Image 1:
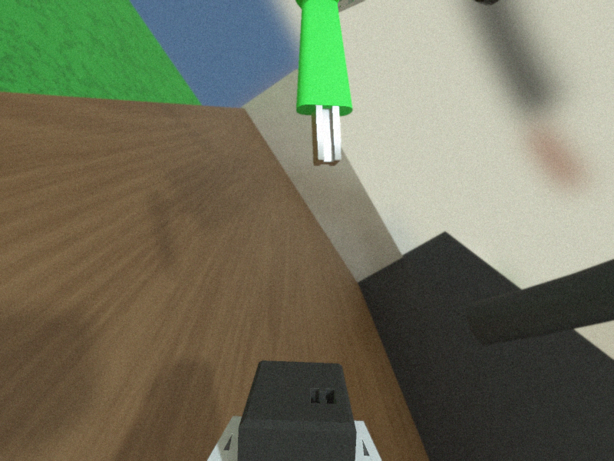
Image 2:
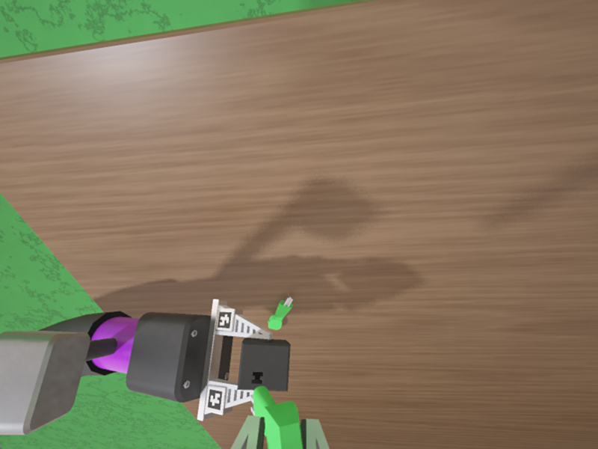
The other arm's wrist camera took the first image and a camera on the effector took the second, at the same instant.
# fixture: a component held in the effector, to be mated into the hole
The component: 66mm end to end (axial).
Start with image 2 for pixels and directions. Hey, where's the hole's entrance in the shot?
(257, 377)
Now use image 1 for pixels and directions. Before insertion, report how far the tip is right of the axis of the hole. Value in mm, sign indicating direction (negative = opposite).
-2.0
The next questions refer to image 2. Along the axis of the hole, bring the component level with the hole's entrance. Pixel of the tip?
(257, 374)
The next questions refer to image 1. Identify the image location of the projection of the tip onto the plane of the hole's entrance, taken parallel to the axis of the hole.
(316, 395)
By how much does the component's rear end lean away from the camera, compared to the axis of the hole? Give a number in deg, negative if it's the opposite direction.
7
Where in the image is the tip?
(326, 163)
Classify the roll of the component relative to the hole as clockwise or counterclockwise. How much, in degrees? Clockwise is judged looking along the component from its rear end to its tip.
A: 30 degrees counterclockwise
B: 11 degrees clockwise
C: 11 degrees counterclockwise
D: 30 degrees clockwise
C
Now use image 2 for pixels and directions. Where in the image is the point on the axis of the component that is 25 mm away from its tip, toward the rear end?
(266, 412)
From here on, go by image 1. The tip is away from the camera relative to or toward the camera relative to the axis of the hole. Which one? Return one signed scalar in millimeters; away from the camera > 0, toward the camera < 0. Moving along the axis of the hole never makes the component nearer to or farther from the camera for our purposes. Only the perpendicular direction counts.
-0.3
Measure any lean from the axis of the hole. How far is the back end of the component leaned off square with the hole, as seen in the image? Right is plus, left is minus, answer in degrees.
-5°
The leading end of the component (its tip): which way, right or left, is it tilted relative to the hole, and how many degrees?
Right, 5°
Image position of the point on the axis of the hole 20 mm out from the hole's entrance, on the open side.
(326, 327)
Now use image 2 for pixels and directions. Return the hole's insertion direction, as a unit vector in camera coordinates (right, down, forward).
[-0.13, 0.28, 0.95]
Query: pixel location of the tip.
(257, 401)
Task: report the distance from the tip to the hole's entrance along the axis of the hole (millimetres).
65.8
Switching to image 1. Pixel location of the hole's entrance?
(322, 395)
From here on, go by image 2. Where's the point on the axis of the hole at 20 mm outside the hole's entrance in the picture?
(257, 384)
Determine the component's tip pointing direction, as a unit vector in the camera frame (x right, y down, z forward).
[-0.26, 0.35, 0.90]
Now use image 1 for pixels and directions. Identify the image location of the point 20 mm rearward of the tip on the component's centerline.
(323, 91)
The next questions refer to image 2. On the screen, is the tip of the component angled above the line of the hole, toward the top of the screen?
No
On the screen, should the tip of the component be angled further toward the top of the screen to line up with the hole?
Yes
